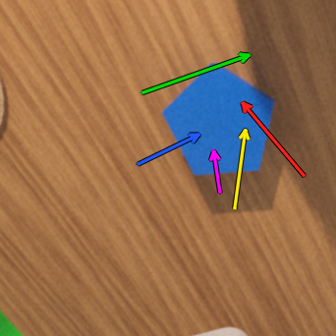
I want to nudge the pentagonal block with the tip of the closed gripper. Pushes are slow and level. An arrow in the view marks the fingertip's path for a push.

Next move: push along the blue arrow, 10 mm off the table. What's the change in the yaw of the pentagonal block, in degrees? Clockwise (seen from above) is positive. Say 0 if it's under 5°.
0
